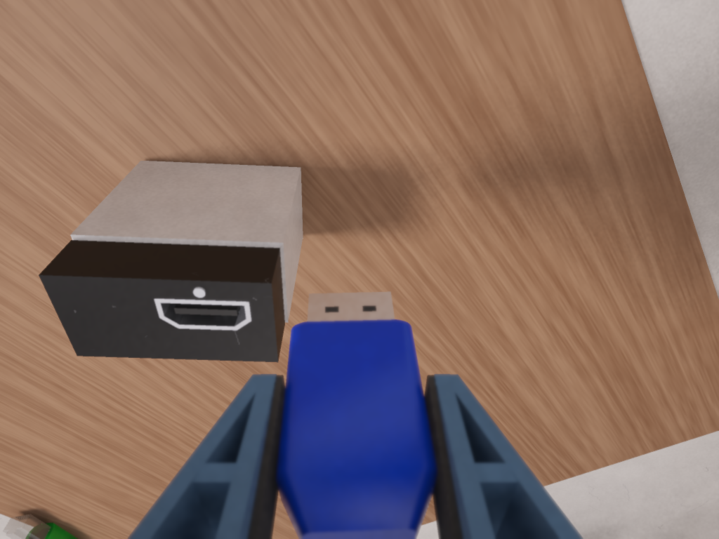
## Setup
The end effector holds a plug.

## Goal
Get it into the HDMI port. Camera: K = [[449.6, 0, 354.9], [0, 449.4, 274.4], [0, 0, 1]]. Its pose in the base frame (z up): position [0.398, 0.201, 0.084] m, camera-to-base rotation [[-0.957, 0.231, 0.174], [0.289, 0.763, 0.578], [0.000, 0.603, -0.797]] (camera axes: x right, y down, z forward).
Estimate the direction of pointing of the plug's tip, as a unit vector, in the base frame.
[0.02, -0.06, -1.00]

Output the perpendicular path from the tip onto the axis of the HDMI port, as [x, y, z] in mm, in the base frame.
[26.1, -4.1, 0.0]
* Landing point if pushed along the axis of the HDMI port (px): (350, 299)

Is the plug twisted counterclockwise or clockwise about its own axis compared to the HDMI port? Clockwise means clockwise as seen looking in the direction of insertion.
Counterclockwise

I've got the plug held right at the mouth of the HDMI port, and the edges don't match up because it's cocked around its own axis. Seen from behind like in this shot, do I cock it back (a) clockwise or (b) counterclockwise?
a
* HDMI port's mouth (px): (204, 315)

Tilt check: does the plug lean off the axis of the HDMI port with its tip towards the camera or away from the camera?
Towards

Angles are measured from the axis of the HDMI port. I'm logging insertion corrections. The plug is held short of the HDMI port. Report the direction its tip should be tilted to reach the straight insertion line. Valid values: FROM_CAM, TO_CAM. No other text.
FROM_CAM

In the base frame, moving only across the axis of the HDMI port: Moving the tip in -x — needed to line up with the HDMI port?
No

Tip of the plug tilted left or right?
Left

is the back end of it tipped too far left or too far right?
right
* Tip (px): (350, 301)
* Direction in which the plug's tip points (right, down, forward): [-0.04, -0.64, 0.77]

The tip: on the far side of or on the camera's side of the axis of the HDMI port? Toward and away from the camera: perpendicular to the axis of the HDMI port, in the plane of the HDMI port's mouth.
Camera's side

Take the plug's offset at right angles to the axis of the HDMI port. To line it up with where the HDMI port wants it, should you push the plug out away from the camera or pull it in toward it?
Push out
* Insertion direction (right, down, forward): [0.00, -0.60, 0.80]
